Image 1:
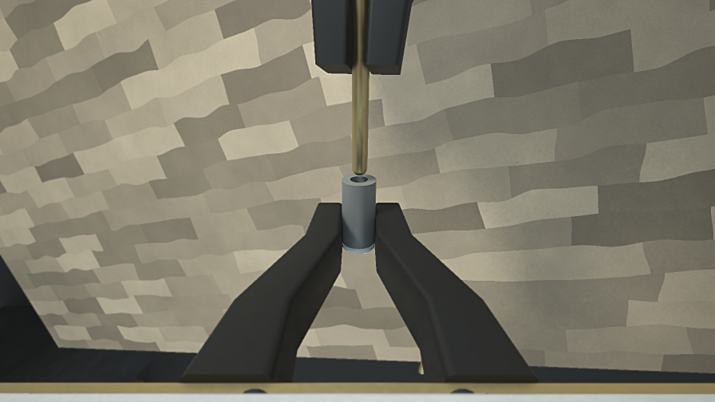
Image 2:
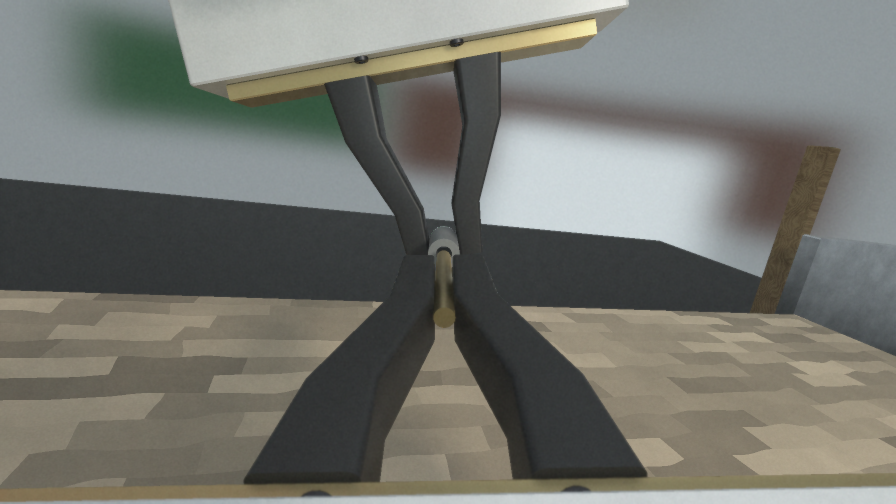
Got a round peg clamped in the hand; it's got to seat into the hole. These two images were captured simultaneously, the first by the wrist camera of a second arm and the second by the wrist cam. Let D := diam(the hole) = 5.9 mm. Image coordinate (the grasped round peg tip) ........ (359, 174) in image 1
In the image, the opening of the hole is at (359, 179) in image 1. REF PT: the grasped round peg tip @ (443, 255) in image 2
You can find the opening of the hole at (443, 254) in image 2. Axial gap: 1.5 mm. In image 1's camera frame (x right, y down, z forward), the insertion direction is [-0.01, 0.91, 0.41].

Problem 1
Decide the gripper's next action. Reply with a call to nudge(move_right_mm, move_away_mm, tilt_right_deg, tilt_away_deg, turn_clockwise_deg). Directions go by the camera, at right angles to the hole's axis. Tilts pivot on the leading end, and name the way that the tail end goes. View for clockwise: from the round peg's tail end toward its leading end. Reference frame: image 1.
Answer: nudge(-0.2, -0.2, 0, 0, 0)
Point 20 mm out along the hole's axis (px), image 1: (359, 118)
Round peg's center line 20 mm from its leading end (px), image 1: (360, 113)
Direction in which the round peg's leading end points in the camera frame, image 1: [-0.01, 0.91, 0.41]
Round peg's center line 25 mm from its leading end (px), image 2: (443, 275)
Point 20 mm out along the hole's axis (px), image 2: (444, 269)
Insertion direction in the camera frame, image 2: [-0.01, -0.23, 0.97]
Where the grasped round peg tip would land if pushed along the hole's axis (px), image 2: (443, 254)
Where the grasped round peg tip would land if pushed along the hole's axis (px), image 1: (359, 179)
